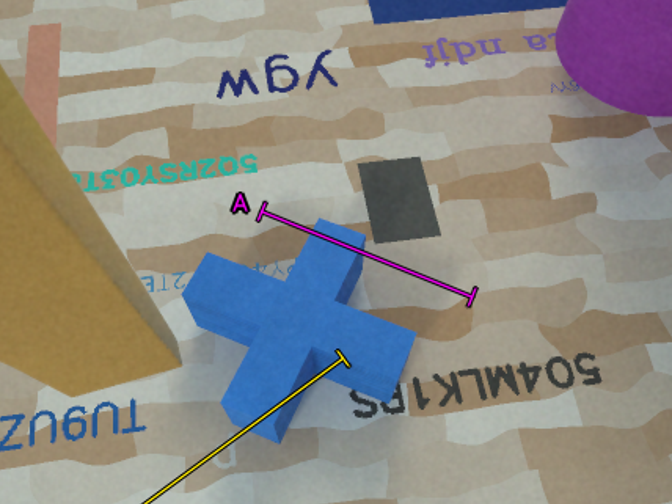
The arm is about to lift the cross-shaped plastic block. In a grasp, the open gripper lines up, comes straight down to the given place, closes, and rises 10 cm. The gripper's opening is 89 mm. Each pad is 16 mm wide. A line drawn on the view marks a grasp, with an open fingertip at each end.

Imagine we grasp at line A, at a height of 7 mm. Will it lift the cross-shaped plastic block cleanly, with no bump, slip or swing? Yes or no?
Yes
